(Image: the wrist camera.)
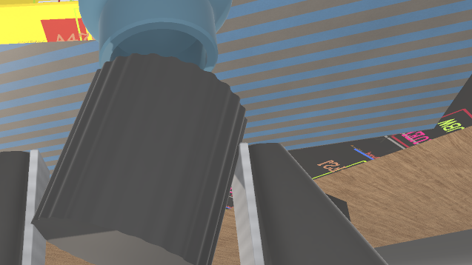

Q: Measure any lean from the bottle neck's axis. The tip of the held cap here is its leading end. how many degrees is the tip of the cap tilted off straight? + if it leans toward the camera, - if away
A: -3°
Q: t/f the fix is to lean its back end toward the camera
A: false
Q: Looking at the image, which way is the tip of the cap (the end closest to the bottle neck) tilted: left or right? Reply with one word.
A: right
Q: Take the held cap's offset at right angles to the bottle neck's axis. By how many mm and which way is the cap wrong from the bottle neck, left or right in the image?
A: 1.2 mm right
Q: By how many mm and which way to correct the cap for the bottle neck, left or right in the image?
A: 1.2 mm left
